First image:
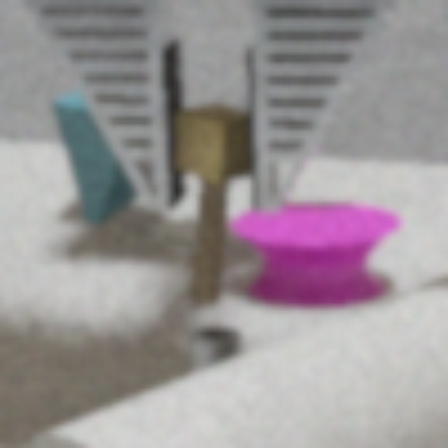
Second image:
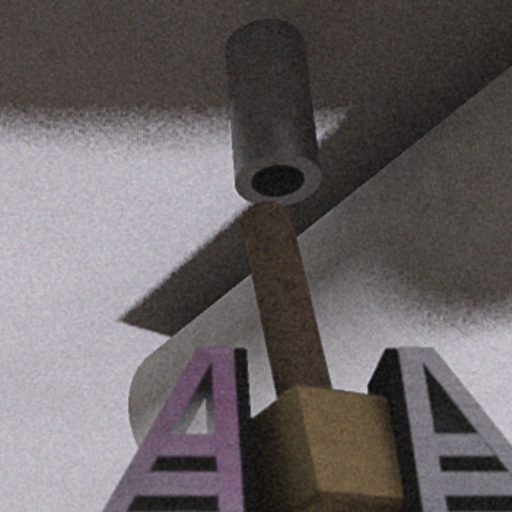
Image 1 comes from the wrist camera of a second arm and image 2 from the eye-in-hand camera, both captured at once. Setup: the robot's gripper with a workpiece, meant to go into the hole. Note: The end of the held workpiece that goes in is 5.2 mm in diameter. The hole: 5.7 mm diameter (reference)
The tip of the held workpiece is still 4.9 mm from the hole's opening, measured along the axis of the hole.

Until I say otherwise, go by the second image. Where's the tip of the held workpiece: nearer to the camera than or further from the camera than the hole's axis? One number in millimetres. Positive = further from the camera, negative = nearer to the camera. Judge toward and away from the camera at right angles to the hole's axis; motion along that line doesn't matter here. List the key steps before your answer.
The second image: leading end at [264, 211], hole at [277, 181]
The first image: leading end at [204, 303], hole at [215, 334]
Let g be the gap along the axis, d the offset away from the second image's camera, and s the offset to the right in the second image
s ≈ -1.7 mm
In the second image it looks 2.9 mm out along the axis: 0.8 g + 0.6 d + 0.01 s = 2.9
In the first image it looks 5.2 mm out along the axis: 0.95 g - 0.32 d - 0.02 s = 5.2
Solving: g = 4.9 mm, d = -1.6 mm
Answer: -1.6
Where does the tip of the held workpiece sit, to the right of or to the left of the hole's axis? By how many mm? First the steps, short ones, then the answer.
Leading end at [264, 211], hole at [277, 181]
Gap along the axis ≈ 4.9 mm
Pushed straight in, it lands at [260, 173]
Its miss has a component of 16.3 px to the left
Scale that way ≈ 9.51 px/mm
Offset = 16.3 / 9.51 = 1.7 mm
Answer: left, 1.7 mm
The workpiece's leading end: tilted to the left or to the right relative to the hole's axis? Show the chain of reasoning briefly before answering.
Leading end at [264, 211]
30 mm back along its center line: [325, 486]
If it were straight, that would be at [288, 487]
The difference has a component of 36.4 px to the right
At about 11.48 px/mm, that's 36.4 / 11.48 = 3.2 mm
Its tail end leans asin(3.2 / 30) = 6° that way, so its leading end points to the left
Answer: left
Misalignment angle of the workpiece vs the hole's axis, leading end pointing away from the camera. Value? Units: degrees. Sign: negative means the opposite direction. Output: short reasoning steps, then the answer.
If it were straight, the workpiece would be seen about 55° from end-on
It's seen about 56° from end-on
Its tail end leans 56 - 55 = 1° further from the camera, so its leading end points nearer to the camera
Answer: -1
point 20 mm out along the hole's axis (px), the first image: [212, 220]
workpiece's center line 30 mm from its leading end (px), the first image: [218, 130]
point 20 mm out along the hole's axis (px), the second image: [294, 346]
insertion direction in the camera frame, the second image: [0.00, -0.84, 0.54]
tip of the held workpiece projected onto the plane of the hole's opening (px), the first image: [205, 331]
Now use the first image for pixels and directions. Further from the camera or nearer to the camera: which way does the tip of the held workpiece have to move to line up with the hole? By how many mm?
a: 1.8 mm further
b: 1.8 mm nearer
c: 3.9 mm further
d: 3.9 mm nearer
b
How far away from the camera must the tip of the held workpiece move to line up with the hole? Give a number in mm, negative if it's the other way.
-1.8
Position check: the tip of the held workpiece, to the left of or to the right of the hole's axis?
left
